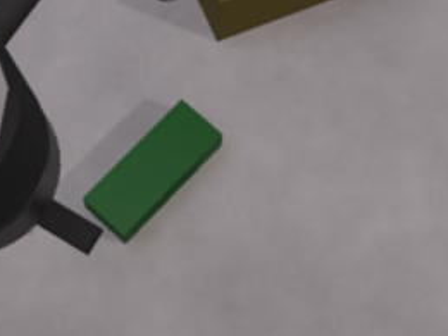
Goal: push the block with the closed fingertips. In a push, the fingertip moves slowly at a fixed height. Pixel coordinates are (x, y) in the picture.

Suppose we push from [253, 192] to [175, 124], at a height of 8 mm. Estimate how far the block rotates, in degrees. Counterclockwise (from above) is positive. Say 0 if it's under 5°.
35
